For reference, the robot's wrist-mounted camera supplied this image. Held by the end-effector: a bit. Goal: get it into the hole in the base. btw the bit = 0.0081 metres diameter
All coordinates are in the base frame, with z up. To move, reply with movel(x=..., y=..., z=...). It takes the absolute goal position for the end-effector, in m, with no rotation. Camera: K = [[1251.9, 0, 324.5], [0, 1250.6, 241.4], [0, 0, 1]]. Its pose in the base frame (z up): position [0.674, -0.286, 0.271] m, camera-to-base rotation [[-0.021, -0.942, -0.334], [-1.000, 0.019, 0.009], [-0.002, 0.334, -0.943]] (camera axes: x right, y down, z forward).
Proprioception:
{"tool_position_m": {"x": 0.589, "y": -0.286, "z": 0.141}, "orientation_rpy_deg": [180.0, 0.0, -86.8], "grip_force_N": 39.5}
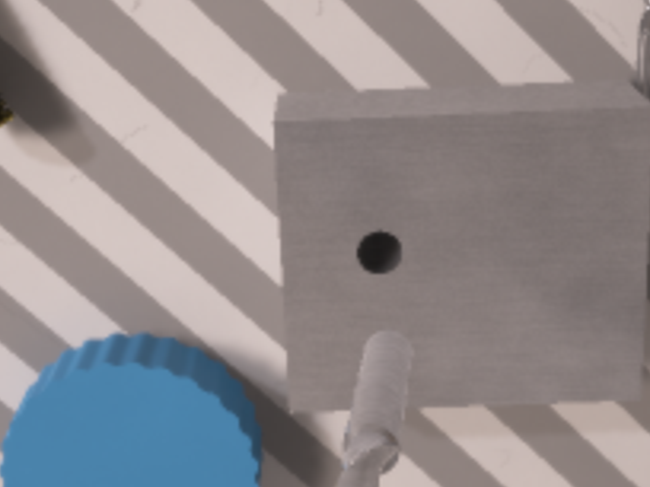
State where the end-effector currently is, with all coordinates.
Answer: {"x": 0.589, "y": -0.286, "z": 0.141}
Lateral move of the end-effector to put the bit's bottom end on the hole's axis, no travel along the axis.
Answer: movel(x=0.592, y=-0.286, z=0.141)
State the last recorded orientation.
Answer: [180.0, 0.0, -86.8]
